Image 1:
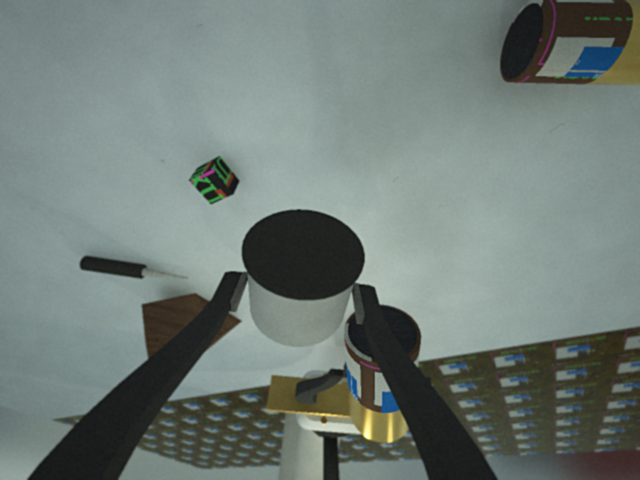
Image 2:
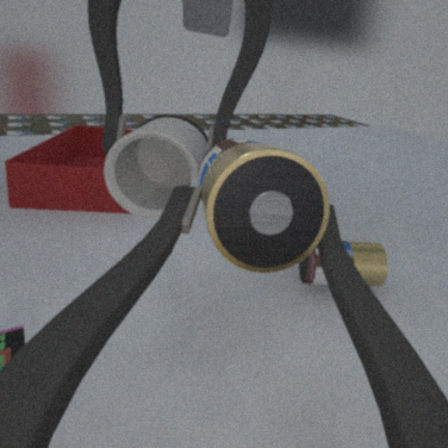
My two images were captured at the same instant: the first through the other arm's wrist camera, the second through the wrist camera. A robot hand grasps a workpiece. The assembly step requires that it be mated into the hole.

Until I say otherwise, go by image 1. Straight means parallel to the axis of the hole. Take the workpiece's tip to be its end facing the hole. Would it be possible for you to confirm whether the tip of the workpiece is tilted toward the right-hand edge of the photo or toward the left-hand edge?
It is tilted toward the left-hand edge.
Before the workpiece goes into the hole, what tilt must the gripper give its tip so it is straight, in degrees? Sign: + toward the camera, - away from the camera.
+8°
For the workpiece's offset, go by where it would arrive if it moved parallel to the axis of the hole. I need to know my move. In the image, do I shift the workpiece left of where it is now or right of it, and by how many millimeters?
Left of it, 38.2 mm
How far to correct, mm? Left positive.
38.2 mm
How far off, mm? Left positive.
-38.2 mm
